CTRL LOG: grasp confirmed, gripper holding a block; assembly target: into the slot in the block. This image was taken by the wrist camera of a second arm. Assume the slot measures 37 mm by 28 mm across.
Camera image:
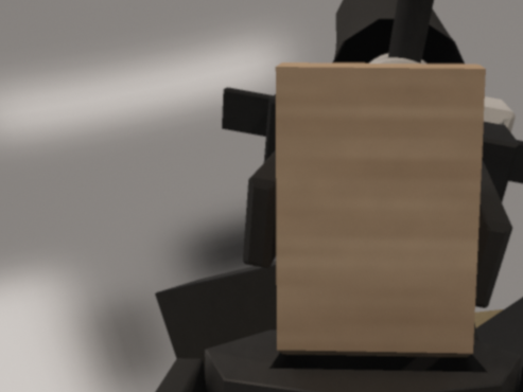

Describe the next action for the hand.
It's lined up and straight, so slide it straight in.
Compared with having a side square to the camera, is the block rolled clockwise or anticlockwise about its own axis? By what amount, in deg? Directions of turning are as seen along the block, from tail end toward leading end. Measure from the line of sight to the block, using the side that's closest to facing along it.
Anticlockwise, 1 deg
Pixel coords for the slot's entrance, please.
(376,352)
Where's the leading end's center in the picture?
(373,342)
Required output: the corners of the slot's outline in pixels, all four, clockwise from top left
(289,337), (459,340), (488,372), (269,368)
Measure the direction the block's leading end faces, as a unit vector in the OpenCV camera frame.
[-0.01, 0.99, 0.14]
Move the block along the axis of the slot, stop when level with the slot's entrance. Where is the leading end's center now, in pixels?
(373,352)
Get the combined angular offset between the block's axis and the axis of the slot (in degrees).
0 deg
